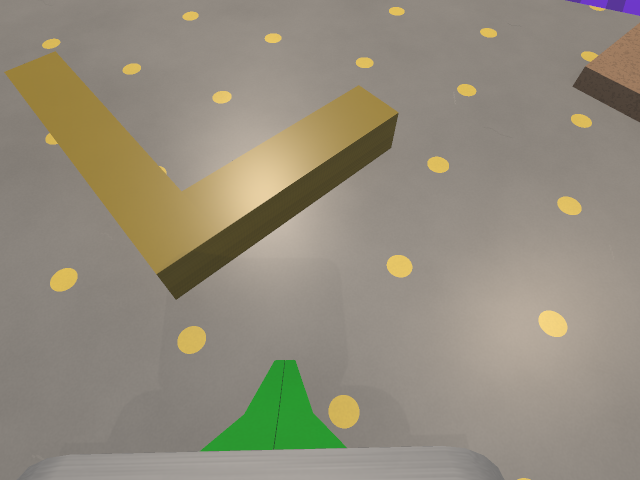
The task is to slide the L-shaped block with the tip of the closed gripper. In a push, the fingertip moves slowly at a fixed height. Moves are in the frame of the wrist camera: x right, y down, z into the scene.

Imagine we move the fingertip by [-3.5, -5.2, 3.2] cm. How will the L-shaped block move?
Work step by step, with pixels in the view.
The push goes from [285, 364] to [205, 207].
In the view, it goes mostly up.
The center of mass is at [183, 162].
The push's line passes through the center of mass.
Pushing up, through the center of mass, slides it with almost no turn.
Answer: It slides along with almost no turn.
